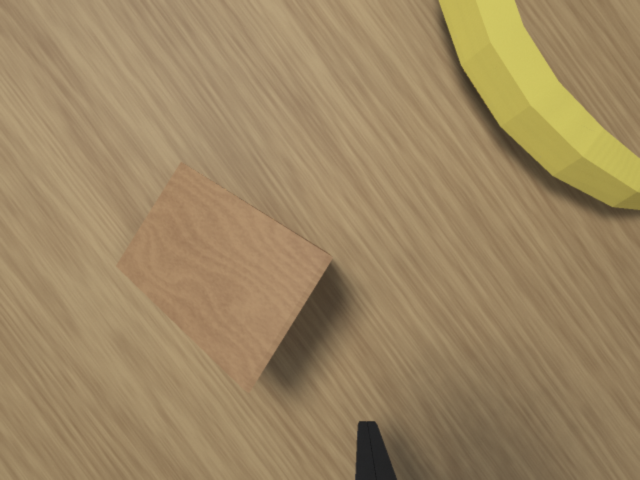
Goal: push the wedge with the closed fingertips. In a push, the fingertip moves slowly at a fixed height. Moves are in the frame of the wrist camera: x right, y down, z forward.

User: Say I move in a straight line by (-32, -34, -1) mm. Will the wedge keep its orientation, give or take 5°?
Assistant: Yes.

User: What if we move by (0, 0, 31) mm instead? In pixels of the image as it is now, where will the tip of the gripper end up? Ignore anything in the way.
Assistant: (357, 388)

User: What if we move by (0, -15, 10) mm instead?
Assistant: (363, 370)

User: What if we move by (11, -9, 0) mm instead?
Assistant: (399, 399)

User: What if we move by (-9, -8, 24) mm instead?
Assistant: (336, 376)

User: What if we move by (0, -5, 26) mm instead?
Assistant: (358, 380)

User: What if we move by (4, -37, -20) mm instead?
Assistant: (389, 328)
